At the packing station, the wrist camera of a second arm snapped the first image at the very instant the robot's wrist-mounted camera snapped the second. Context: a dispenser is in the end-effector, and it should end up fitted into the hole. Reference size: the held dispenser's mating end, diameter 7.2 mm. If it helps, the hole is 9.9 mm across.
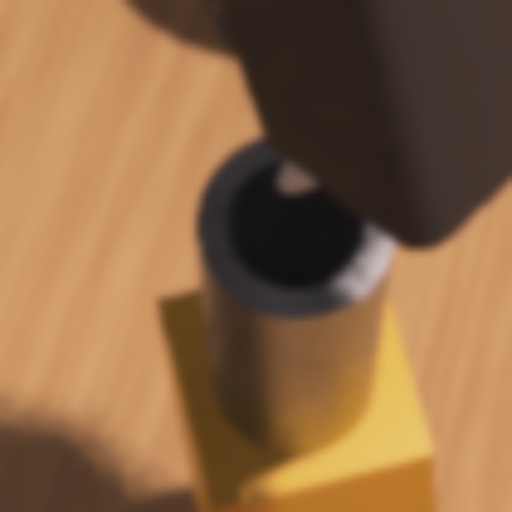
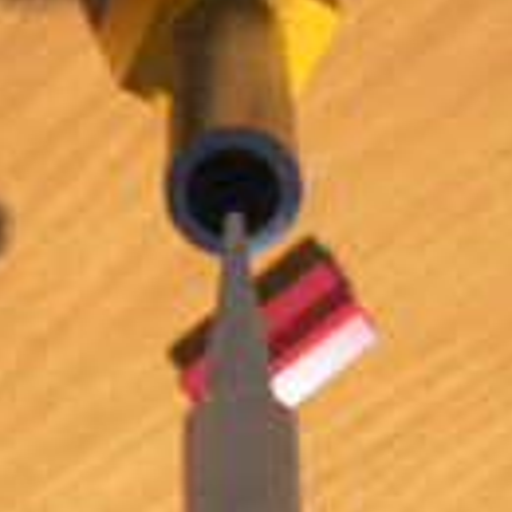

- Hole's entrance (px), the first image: (295, 224)
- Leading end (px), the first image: (288, 182)
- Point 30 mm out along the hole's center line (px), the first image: (298, 16)
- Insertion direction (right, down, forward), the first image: [-0.08, 0.26, 0.96]
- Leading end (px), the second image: (234, 217)
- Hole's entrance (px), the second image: (233, 194)
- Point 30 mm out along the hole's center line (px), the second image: (239, 370)
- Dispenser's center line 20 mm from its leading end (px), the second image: (239, 385)
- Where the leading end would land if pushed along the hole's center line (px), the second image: (233, 187)
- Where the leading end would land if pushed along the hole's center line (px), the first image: (288, 216)
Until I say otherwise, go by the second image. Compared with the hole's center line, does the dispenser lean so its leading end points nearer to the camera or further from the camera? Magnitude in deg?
17 deg nearer
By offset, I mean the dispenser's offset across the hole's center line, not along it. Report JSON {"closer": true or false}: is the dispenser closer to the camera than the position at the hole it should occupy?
{"closer": true}
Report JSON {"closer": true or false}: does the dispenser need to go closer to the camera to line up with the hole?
{"closer": false}
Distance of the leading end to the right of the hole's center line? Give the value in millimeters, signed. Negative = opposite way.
0.0
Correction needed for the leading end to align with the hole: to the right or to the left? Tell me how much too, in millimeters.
0.0 mm
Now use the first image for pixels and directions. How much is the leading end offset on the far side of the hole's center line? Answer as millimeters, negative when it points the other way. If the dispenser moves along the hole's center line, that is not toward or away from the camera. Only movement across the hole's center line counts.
0.6
